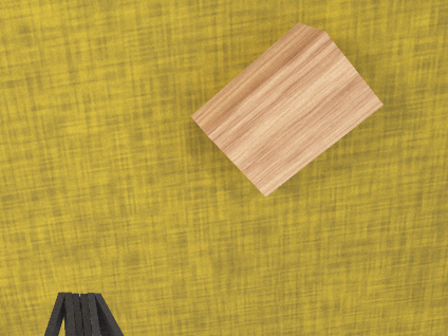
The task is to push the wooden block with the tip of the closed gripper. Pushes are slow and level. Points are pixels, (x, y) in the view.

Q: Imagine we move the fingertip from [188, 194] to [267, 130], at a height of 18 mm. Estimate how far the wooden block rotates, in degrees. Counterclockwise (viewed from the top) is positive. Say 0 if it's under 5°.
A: 0
